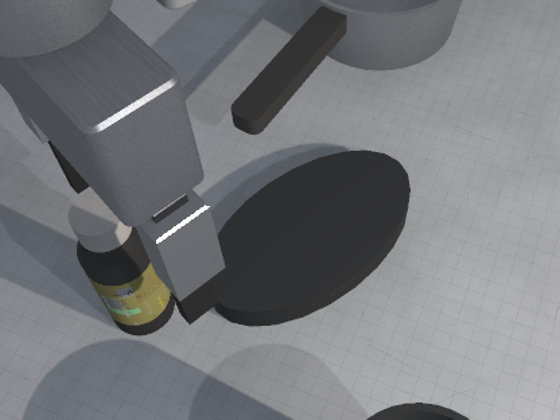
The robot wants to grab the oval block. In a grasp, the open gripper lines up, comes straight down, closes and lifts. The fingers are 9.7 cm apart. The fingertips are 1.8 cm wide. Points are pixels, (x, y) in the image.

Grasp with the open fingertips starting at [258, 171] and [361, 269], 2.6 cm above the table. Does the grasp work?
No
